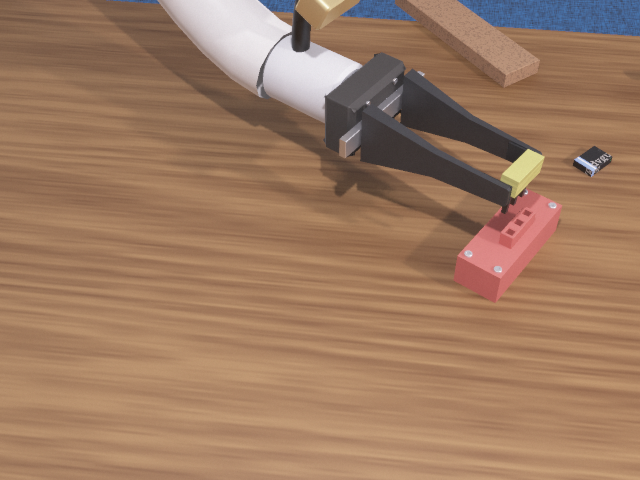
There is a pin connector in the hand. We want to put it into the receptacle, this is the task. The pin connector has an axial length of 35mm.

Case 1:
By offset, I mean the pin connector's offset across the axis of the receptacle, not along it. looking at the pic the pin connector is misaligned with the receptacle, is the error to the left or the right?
to the left

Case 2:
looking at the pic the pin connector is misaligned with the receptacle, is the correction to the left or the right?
to the right

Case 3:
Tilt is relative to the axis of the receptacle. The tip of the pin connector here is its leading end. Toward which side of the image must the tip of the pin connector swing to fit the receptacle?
Right

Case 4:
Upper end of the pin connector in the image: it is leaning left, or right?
right

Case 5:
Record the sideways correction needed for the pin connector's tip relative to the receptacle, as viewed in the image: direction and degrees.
Right, 3°

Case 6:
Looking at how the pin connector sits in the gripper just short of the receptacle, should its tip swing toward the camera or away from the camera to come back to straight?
Its tip should swing 4° away from the camera.

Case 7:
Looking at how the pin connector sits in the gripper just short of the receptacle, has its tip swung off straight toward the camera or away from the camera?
Its tip has swung 4° toward the camera.

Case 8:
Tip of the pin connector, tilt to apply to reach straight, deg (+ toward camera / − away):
-4°
